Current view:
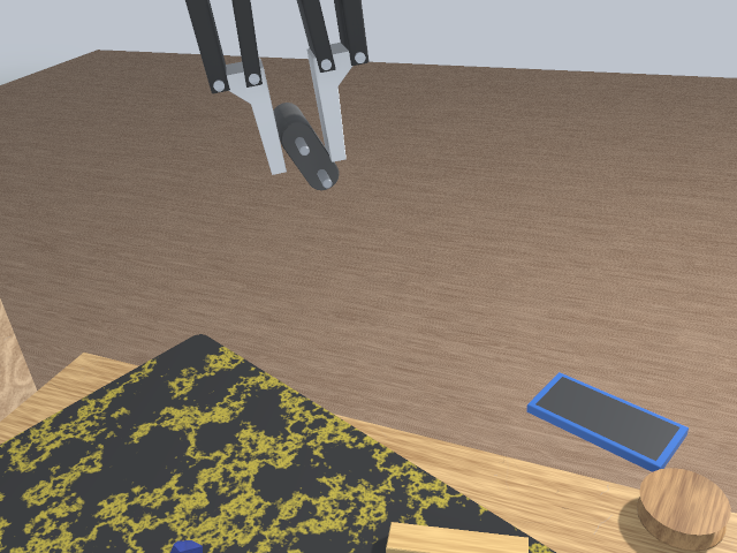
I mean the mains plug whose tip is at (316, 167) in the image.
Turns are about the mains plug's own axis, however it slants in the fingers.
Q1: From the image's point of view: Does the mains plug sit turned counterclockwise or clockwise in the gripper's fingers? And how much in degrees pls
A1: Counterclockwise, 22°
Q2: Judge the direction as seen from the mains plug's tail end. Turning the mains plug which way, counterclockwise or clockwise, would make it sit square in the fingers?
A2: Counterclockwise
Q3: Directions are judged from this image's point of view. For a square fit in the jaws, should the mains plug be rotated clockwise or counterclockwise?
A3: Clockwise
